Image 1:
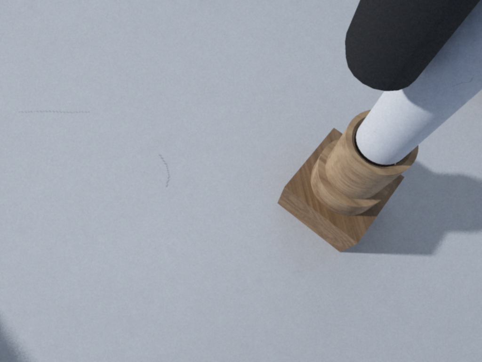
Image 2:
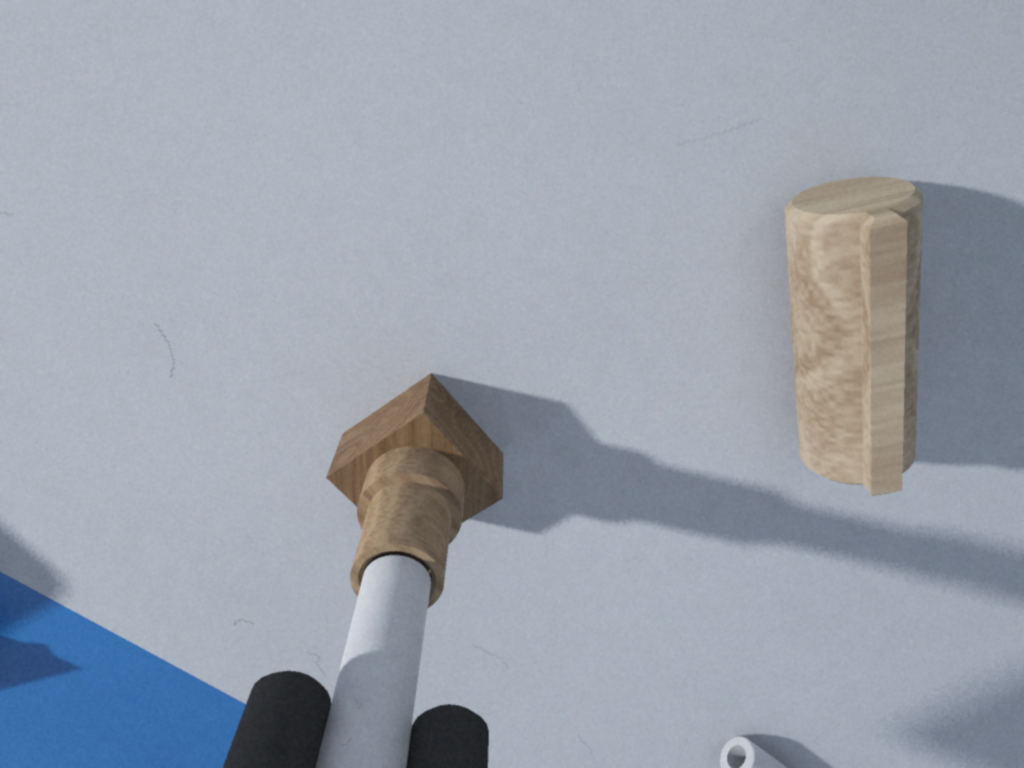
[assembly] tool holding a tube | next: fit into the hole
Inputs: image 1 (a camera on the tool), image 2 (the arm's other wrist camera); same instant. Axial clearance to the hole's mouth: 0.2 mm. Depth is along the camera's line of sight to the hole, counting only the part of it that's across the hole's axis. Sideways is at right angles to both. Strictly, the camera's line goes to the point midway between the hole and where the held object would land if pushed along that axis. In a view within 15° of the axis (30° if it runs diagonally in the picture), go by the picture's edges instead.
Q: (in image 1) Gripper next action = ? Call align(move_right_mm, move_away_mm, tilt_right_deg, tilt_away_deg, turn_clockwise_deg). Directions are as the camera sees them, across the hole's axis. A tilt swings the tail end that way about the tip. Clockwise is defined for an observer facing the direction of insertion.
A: align(0.0, 0.0, 0, 0, 0)
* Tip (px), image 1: (382, 140)
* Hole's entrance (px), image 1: (382, 140)
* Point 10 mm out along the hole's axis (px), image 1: (403, 117)
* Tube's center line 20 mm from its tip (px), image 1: (432, 84)
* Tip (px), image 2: (397, 581)
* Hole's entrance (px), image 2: (397, 580)
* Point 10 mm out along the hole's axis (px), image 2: (388, 626)
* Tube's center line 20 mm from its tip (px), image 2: (378, 679)
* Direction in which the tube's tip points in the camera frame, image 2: [0.00, -0.47, 0.88]
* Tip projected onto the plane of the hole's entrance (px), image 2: (397, 580)
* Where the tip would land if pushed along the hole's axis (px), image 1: (381, 140)
